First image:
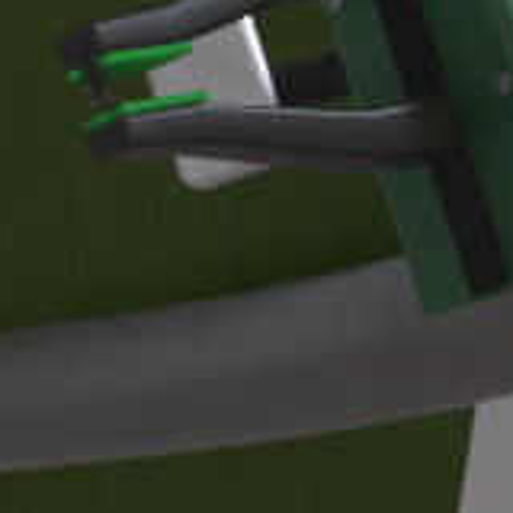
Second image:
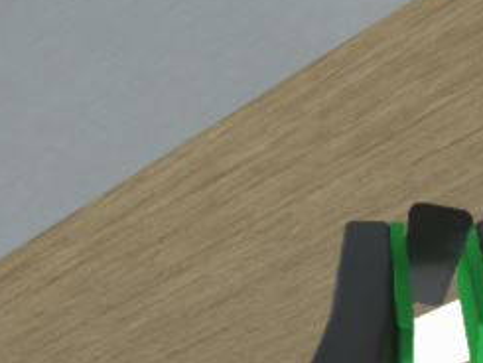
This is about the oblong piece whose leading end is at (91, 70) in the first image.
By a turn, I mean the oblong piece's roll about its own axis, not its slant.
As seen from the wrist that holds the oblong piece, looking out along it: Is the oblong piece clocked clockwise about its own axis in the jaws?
Yes
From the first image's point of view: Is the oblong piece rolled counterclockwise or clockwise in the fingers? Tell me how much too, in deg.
Counterclockwise, 11°
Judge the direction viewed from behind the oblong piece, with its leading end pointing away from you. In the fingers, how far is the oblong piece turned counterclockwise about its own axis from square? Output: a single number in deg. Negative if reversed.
-11
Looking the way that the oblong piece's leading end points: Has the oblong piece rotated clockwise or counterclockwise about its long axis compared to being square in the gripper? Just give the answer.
Clockwise
